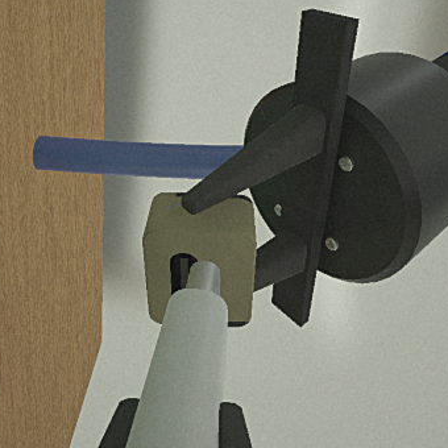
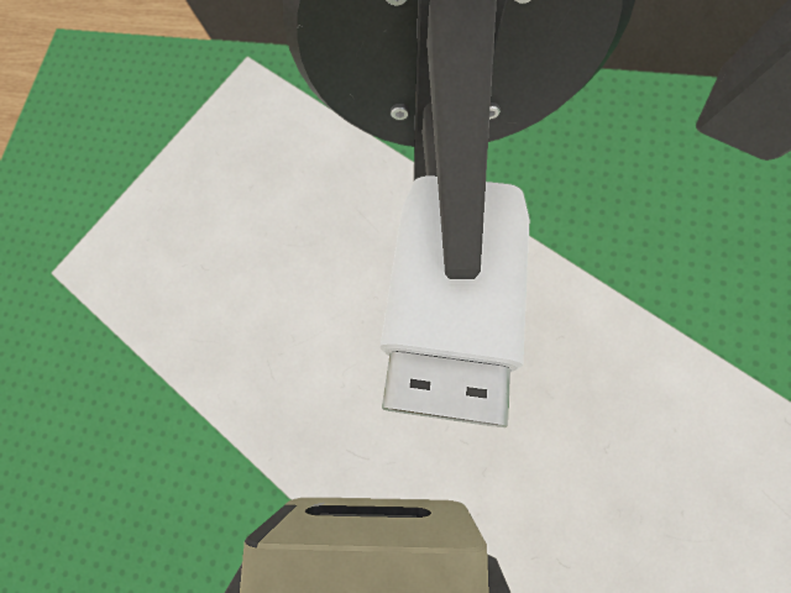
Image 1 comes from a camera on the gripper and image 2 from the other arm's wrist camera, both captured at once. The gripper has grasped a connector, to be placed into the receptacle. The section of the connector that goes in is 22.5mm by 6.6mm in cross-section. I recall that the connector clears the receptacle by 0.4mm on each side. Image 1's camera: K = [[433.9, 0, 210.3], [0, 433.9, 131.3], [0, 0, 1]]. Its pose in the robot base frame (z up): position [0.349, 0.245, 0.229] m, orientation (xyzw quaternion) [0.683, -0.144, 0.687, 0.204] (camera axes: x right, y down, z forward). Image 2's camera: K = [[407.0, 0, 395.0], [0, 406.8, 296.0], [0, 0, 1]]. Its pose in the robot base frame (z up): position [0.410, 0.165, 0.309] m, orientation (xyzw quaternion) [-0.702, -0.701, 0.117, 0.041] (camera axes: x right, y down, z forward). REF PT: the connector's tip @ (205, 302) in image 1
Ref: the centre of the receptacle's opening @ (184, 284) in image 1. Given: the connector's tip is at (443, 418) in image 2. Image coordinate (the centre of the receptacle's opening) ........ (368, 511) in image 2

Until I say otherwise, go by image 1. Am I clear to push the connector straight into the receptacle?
Not yet. Tilt the connector's rear end 5.4° right and 6.9° away from the camera, pivoting on its tip. Shift the connector 5.4 mm left and 14.1 mm away from the camera. Then push it straight in.
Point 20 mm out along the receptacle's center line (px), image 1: (176, 352)
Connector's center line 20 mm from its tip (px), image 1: (190, 382)
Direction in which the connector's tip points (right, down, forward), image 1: [0.12, -0.36, 0.93]
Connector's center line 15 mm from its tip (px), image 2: (451, 337)
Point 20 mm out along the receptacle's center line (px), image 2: (371, 399)
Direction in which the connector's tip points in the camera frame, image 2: [-0.14, 0.94, -0.32]
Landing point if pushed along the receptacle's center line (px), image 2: (445, 523)
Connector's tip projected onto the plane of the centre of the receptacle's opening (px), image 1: (208, 248)
